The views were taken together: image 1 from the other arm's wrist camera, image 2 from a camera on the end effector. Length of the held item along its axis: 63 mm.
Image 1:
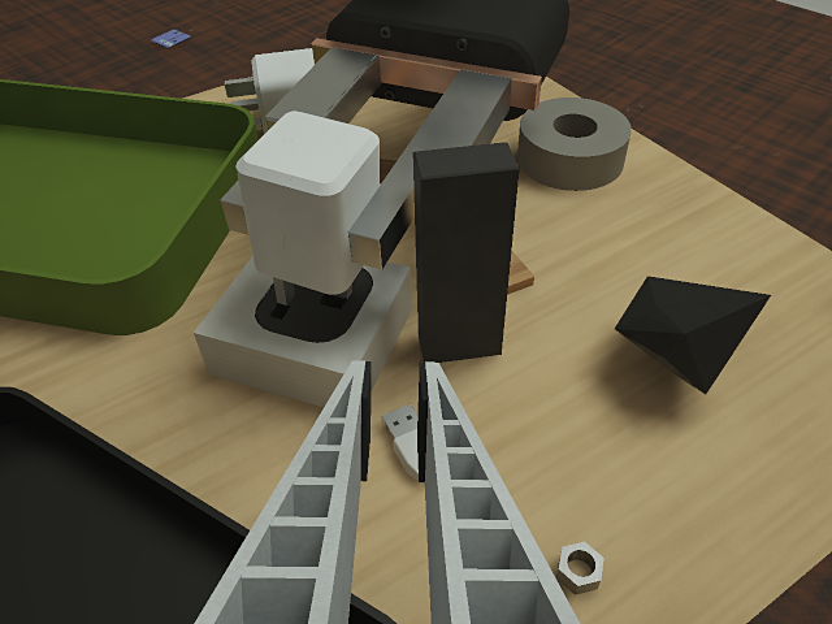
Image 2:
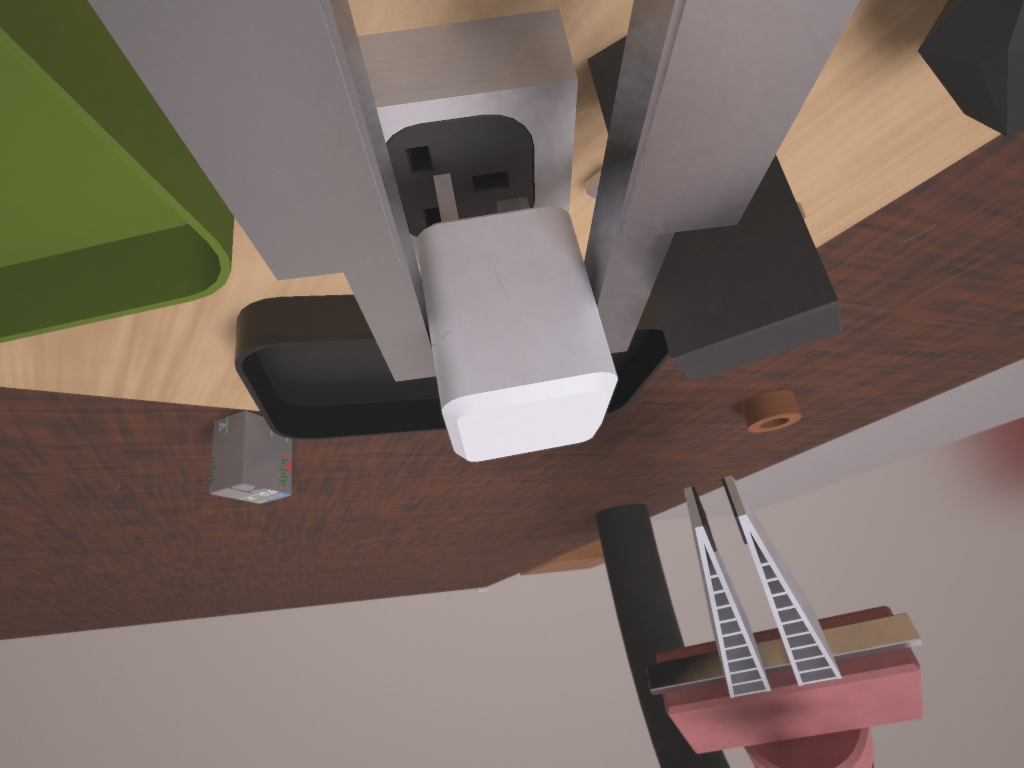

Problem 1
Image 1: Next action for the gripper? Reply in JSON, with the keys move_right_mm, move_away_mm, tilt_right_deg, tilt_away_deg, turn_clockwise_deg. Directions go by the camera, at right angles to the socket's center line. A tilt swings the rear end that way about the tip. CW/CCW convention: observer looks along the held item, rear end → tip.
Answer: {"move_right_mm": -3.4, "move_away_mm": 3.1, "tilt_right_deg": -2, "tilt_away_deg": 1, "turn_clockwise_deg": -2}

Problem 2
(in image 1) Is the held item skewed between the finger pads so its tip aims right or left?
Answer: Left
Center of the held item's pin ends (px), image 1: (322, 287)
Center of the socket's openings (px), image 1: (315, 297)
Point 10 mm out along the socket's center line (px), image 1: (311, 278)
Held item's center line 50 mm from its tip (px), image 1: (312, 179)
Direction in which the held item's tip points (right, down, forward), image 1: [-0.02, 0.68, 0.73]
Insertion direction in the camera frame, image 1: [0.02, 0.70, 0.72]
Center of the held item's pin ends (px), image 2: (483, 207)
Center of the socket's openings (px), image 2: (462, 185)
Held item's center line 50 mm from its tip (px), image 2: (520, 376)
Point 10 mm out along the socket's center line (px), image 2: (467, 215)
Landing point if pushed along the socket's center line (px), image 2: (480, 185)
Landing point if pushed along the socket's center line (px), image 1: (324, 301)

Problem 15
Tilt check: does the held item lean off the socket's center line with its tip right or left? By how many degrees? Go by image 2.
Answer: Left, 2.8°

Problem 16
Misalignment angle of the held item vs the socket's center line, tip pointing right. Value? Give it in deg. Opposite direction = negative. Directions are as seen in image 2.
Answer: -2.8
